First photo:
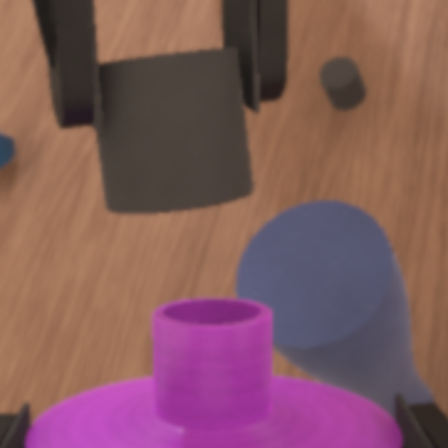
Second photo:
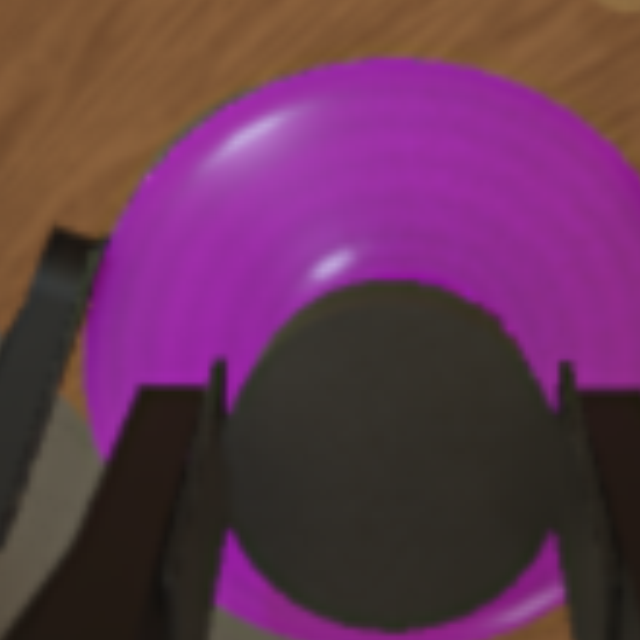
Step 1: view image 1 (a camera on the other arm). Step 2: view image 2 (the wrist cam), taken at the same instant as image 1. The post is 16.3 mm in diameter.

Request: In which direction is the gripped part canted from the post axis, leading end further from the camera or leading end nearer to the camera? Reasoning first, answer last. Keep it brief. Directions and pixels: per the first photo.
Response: If it were straight, the gripped part would be seen about 83° from end-on
It's seen about 82° from end-on
Its tail end leans 83 - 82 = 1° nearer to the camera, so its leading end points further from the camera
=> further

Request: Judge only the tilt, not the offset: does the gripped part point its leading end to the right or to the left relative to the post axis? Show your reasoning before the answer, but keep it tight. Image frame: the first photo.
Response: Leading end at (180, 200)
10 mm back along its center line: (170, 125)
If it were straight, that would be at (179, 124)
The difference has a component of 8.3 px to the left
At about 7.57 px/mm, that's 8.3 / 7.57 = 1.1 mm
Its tail end leans asin(1.1 / 10) = 6° that way, so its leading end points to the right
=> right

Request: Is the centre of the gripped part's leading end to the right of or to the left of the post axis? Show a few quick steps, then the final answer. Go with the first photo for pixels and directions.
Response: Leading end at (180, 200), post at (212, 311)
Gap along the axis ≈ 15.5 mm
Pushed straight on, it lands at (181, 313)
Its miss has a component of 30.7 px to the left
Scale that way ≈ 7.41 px/mm
Offset = 30.7 / 7.41 = 4.1 mm
=> left
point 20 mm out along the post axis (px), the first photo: (210, 165)
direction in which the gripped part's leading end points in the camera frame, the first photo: [0.12, 0.99, -0.02]
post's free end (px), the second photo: (424, 393)
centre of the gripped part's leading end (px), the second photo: (391, 420)
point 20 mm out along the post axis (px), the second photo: (464, 436)
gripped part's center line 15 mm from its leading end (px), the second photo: (391, 459)
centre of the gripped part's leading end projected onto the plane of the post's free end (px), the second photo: (368, 388)
